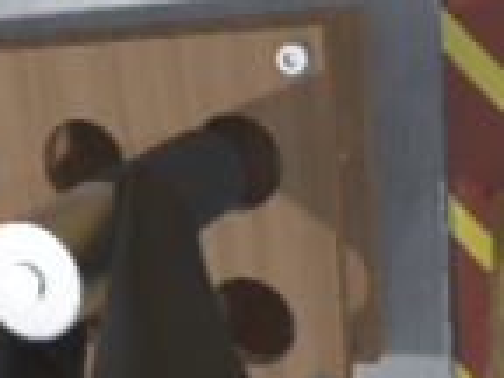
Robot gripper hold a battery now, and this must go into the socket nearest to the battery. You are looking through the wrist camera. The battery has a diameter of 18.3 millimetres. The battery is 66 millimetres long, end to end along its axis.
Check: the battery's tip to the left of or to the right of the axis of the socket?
Left

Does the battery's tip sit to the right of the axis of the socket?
No
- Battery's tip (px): (202, 172)
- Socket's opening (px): (233, 163)
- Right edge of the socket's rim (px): (282, 171)

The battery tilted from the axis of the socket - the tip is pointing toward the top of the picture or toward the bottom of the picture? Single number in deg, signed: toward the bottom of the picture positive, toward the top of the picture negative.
2

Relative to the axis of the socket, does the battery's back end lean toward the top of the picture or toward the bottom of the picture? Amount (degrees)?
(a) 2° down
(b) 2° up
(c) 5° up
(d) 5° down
b
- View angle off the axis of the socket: 27°
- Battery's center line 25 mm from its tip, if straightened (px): (148, 211)
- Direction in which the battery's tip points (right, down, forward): [0.51, -0.30, 0.80]
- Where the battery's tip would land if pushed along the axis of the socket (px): (219, 161)
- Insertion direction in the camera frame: [0.51, -0.33, 0.80]
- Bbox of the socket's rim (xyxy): [186, 113, 282, 211]
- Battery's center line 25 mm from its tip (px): (147, 207)
